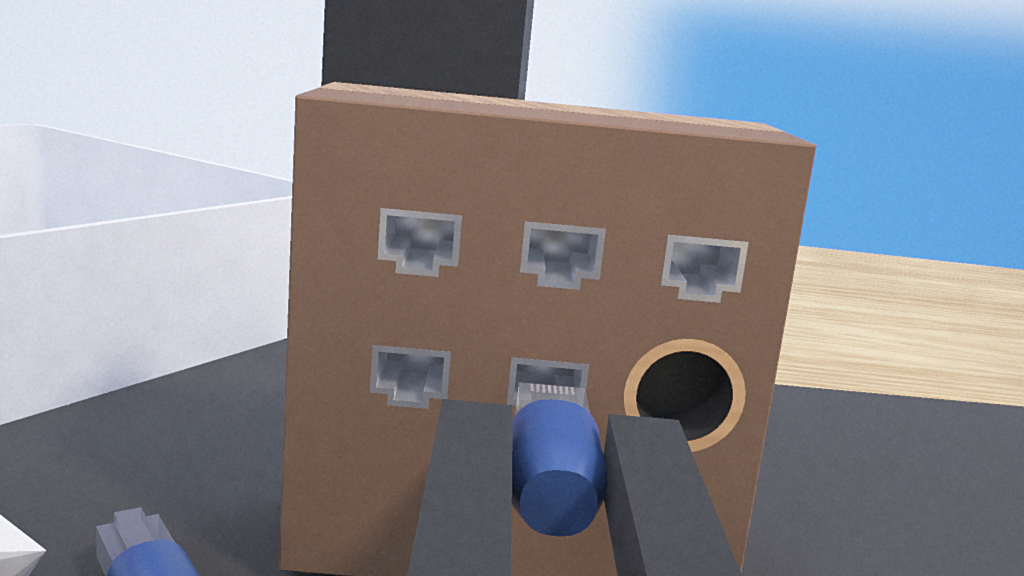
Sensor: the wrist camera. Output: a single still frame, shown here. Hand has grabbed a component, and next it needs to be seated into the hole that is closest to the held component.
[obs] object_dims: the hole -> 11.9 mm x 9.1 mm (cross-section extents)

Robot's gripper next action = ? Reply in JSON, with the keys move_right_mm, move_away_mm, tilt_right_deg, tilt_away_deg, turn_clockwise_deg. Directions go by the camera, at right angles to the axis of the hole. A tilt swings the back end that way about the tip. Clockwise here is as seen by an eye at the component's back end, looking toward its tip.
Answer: {"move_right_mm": -0.1, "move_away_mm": 0.0, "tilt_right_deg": 0, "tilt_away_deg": 0, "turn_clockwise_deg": 0}

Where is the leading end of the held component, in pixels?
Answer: (549, 402)

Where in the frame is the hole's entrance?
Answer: (547, 384)

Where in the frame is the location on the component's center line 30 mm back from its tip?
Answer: (556, 480)

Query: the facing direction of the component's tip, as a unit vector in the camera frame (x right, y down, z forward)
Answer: [0.00, -0.26, 0.96]

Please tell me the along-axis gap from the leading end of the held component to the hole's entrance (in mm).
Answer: 9 mm

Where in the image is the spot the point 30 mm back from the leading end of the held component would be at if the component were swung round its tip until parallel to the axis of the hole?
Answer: (557, 480)

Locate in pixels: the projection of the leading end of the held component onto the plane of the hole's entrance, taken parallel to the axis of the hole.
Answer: (548, 384)
